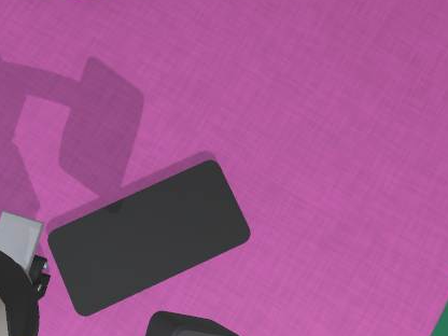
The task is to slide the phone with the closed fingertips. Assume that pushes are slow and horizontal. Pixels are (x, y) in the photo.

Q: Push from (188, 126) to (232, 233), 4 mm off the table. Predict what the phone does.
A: It slides, and turns clockwise by about 40° (seen from above).
